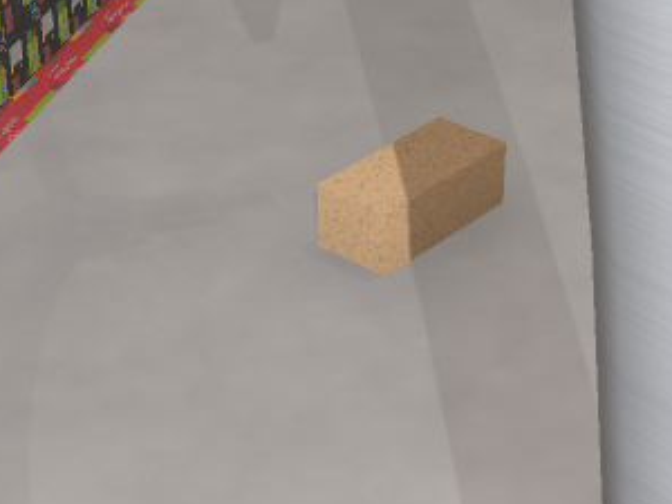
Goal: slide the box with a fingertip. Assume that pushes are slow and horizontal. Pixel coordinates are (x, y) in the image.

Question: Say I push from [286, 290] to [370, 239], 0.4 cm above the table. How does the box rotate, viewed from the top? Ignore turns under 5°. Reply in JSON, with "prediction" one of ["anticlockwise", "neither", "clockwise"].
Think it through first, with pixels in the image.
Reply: In the image, it goes mostly right.
The center of mass is at [413, 193]. Projected to the push's height, it's at [412, 215].
The push's line passes through the center of mass.
Pushing right, through the center of mass, slides it with almost no turn.
Answer: {"prediction": "neither"}
